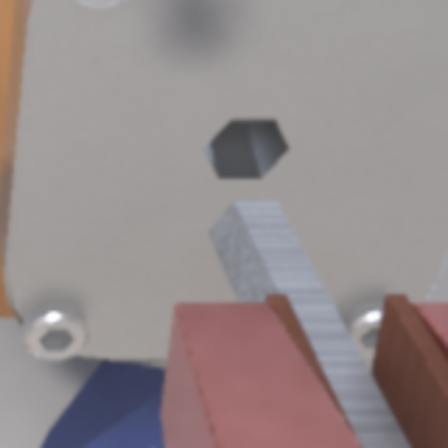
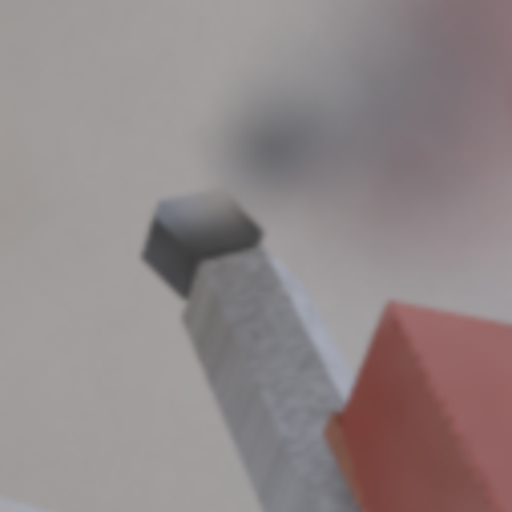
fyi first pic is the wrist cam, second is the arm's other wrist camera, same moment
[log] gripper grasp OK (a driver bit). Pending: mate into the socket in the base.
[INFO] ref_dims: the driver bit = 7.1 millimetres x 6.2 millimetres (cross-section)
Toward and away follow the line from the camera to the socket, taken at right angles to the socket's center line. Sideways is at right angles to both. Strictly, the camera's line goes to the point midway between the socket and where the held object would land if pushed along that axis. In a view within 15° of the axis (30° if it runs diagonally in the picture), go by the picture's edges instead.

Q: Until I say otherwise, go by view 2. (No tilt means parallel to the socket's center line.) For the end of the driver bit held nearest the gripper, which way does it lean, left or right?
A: right
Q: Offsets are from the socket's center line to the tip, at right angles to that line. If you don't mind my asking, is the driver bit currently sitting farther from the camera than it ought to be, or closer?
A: closer
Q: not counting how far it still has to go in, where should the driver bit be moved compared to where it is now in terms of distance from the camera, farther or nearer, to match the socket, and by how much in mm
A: farther, 2.3 mm
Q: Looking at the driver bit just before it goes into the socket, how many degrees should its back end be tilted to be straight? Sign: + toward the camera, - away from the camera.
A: +2°
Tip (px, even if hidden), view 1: (249, 231)
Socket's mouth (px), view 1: (246, 149)
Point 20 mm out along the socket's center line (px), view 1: (287, 302)
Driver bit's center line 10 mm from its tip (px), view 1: (276, 286)
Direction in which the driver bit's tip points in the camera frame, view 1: [0.00, -0.52, 0.86]
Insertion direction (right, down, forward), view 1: [0.00, -0.73, 0.68]
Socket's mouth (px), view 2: (201, 244)
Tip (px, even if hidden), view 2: (240, 297)
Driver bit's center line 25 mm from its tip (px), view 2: (343, 510)
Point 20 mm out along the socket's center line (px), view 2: (173, 362)
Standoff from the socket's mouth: 14.1 mm
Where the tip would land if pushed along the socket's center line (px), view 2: (255, 218)
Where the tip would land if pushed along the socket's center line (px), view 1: (222, 126)
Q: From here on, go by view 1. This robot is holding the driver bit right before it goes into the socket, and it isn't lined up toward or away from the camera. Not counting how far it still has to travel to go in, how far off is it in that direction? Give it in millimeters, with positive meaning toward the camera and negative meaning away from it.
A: +3.4 mm
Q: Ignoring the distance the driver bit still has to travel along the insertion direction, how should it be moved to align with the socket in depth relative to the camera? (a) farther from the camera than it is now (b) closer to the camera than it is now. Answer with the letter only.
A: a
